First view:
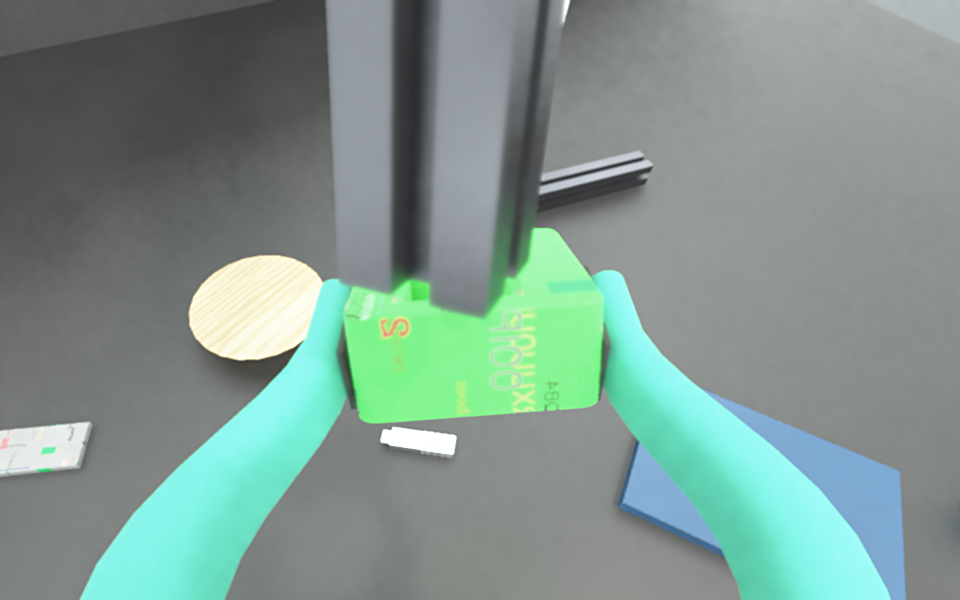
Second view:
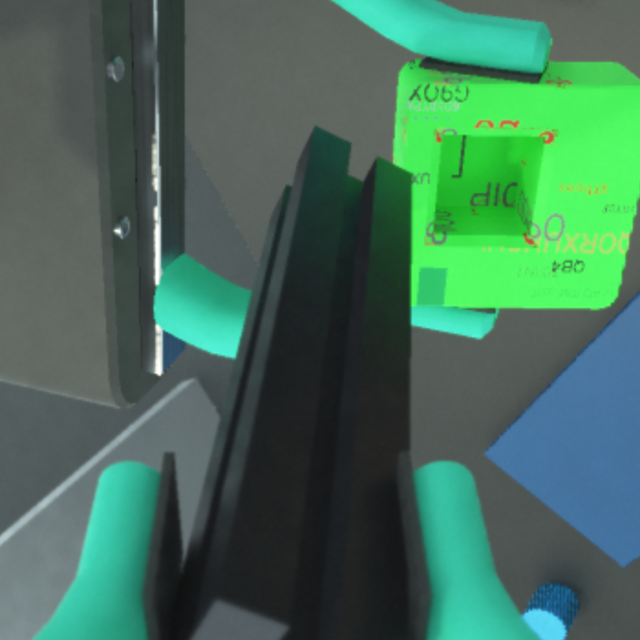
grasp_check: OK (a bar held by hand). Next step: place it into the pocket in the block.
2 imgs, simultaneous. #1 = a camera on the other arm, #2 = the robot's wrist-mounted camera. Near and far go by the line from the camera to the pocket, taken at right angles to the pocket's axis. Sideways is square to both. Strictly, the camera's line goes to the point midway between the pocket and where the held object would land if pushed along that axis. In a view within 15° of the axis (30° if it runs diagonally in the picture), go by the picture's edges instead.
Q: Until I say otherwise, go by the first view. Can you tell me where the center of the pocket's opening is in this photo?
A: x=456, y=275
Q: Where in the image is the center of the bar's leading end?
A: x=441, y=271
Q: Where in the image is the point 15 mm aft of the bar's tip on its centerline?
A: x=447, y=164
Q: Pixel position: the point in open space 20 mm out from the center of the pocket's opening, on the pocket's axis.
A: x=450, y=173
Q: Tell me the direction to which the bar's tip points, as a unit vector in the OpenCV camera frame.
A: [-0.08, 0.88, 0.46]
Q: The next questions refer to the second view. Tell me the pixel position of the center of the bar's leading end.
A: x=340, y=195
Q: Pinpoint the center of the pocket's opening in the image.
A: x=488, y=189
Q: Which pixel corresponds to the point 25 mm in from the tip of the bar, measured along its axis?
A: x=331, y=259
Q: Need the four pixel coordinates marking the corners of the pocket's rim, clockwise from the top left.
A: x=443, y=137, x=547, y=139, x=532, y=239, x=433, y=237
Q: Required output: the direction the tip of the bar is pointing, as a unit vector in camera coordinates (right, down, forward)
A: [0.09, -0.65, 0.76]
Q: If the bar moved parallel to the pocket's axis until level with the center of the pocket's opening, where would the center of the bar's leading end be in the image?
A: x=338, y=175
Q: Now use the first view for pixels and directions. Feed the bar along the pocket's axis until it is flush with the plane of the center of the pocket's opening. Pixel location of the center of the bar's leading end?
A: x=447, y=347
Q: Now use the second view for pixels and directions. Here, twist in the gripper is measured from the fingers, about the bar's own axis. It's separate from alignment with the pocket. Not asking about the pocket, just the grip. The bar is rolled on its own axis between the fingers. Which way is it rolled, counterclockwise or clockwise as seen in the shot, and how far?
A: Clockwise, 24°
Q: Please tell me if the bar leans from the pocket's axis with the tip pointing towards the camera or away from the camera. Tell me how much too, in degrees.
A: 4 degrees towards
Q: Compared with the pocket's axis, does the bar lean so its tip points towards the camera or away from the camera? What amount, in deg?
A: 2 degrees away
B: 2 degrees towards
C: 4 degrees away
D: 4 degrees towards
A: D
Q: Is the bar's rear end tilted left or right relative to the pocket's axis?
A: Left
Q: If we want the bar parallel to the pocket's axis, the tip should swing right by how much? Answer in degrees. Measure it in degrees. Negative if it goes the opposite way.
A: -7
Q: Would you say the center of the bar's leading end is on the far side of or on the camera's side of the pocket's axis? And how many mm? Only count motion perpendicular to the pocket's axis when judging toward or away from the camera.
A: 13.2 mm to the camera's side
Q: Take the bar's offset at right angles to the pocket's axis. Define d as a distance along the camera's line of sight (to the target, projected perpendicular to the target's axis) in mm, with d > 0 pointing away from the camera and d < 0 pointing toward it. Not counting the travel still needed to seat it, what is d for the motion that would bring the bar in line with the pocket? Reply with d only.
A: 13.2
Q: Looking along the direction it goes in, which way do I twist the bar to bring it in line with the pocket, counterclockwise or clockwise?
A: Twist it 24° counterclockwise.
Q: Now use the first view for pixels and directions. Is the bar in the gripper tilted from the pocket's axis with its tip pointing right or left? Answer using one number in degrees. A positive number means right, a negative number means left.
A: -7
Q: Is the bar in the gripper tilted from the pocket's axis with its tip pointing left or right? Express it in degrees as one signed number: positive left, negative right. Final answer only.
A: 7
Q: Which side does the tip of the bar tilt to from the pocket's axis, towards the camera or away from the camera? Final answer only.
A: Away
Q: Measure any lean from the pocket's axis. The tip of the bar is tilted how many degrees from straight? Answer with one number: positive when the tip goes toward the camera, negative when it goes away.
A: -5°
